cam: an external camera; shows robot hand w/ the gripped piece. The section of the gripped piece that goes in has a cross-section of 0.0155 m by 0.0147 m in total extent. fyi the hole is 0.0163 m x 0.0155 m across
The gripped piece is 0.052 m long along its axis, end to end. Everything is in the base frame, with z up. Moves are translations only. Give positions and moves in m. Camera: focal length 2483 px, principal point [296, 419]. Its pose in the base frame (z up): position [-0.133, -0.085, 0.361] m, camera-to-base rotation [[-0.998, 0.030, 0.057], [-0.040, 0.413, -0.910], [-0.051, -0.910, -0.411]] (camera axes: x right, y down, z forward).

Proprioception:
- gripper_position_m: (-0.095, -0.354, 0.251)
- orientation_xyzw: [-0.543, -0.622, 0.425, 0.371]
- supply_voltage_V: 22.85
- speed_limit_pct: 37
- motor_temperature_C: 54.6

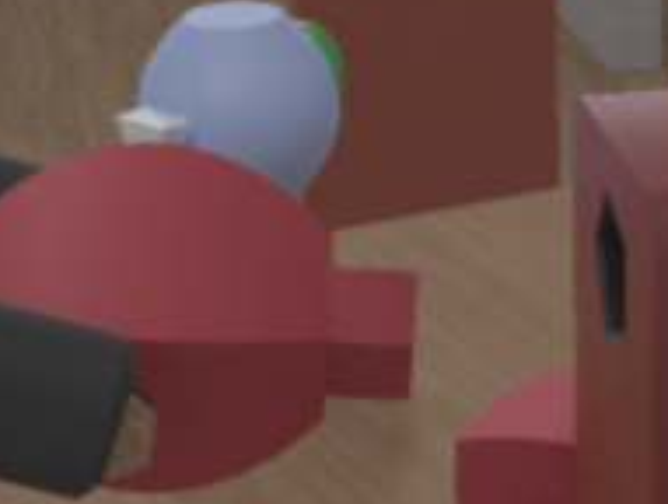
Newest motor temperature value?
54.6 C
